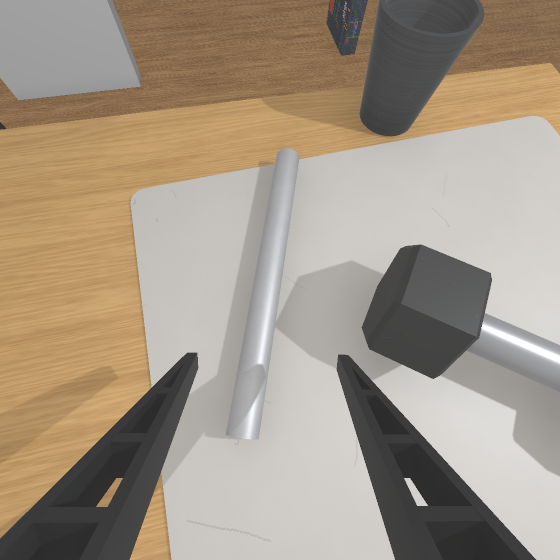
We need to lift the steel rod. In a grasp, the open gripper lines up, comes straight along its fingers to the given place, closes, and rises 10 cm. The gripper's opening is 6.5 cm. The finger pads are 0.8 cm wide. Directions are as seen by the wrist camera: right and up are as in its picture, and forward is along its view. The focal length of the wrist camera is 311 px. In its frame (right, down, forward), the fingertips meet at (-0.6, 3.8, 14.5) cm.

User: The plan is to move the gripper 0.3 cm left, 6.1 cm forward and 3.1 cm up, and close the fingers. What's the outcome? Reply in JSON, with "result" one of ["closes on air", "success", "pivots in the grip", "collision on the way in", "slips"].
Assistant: {"result": "success"}
